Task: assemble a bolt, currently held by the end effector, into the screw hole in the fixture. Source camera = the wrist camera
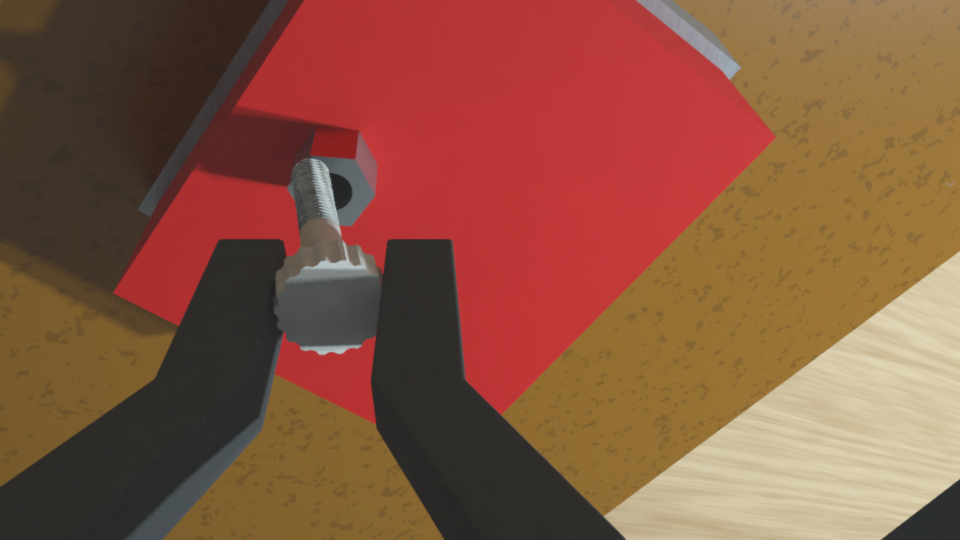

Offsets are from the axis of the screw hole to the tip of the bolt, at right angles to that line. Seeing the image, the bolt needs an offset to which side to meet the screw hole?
The right

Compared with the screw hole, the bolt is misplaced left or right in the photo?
Left

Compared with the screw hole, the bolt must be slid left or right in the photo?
Right

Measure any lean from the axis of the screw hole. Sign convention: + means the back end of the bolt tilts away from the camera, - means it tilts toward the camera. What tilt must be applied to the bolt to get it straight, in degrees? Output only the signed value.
+3

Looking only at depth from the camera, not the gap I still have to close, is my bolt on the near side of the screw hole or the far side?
It's on the near side.

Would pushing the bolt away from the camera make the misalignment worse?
No

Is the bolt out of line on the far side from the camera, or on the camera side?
On the camera side, 2.8 mm.

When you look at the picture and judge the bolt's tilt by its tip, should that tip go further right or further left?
The tip should go further right.

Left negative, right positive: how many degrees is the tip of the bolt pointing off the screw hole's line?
-9°

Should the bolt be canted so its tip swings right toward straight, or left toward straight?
Right
